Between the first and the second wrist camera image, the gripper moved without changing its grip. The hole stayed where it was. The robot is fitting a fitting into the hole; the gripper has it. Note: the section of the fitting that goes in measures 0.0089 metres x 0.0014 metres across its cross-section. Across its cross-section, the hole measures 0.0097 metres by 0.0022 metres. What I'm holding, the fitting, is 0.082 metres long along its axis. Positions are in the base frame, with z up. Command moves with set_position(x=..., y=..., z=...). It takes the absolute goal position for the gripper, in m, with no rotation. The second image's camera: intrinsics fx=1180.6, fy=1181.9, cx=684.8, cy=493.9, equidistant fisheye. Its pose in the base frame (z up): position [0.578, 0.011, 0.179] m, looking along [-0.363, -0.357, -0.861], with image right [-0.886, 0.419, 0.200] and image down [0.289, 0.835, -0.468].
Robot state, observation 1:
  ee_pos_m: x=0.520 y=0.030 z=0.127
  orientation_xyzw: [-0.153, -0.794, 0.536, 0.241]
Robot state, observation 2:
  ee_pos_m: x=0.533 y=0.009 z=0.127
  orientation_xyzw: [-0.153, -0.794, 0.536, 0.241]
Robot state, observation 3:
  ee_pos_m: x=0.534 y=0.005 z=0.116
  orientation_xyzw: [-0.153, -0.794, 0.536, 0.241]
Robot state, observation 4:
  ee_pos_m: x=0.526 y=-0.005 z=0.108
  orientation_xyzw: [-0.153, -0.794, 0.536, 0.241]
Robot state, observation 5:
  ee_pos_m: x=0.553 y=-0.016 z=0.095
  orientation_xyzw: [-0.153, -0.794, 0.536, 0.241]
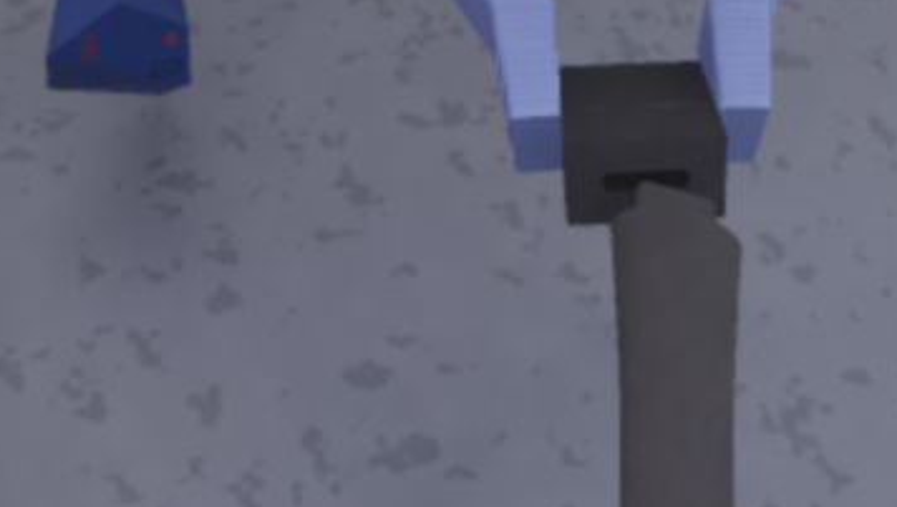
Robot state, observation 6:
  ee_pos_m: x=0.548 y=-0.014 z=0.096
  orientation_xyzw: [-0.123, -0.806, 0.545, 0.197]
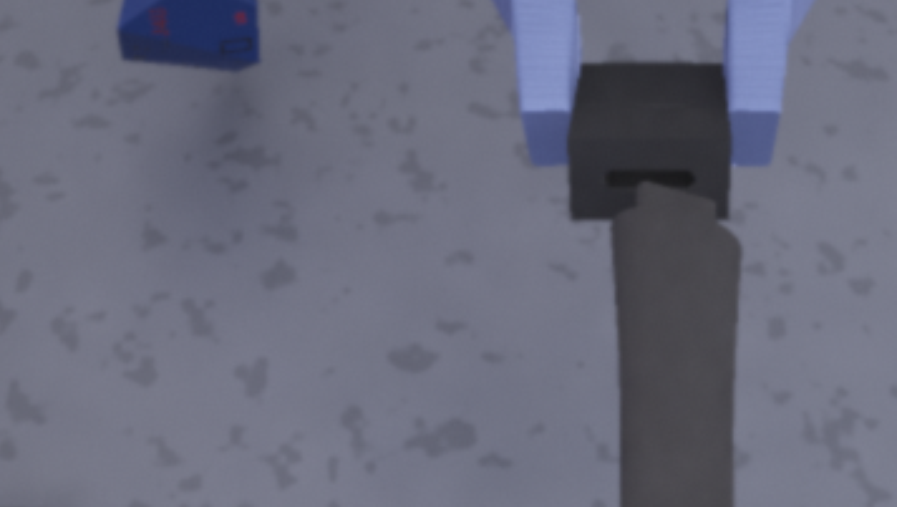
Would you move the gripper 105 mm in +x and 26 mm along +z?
set_position(x=0.653, y=-0.014, z=0.122)

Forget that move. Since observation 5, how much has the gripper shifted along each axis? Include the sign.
x=-0.005 y=0.002 z=0.001

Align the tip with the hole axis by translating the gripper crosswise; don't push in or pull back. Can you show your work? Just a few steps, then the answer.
Now at x=0.548 y=-0.014 z=0.096
Move by x=0.003 y=-0.001 z=-0.001
x: 0.548 + 0.003 = 0.551
y: -0.014 - 0.001 = -0.015
z: 0.096 - 0.001 = 0.095
So: set_position(x=0.551, y=-0.015, z=0.095)
